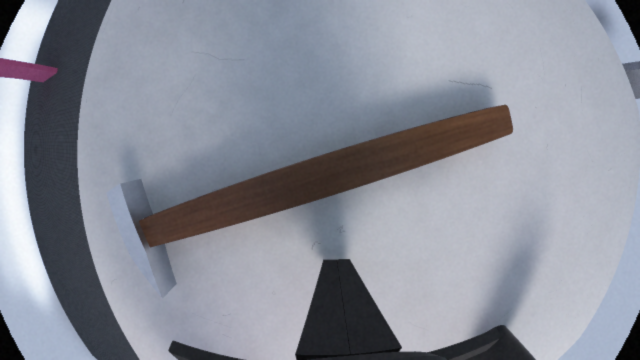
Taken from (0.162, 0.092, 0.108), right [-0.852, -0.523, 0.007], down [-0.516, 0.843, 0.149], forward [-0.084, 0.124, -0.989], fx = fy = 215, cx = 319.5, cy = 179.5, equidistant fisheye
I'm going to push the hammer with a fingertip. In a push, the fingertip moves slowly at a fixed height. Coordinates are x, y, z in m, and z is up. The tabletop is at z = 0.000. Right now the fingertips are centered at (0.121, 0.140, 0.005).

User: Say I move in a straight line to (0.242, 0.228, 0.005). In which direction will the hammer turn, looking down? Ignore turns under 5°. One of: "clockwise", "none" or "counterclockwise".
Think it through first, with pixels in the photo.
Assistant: The push goes from (336, 264) to (134, 256).
In the photo, it goes mostly left.
The center of mass is at (158, 224). Projected to the push's height, it's at (162, 222).
The push's line passes below the center of mass.
Pushing left, below the center of mass, turns it clockwise.
Answer: clockwise
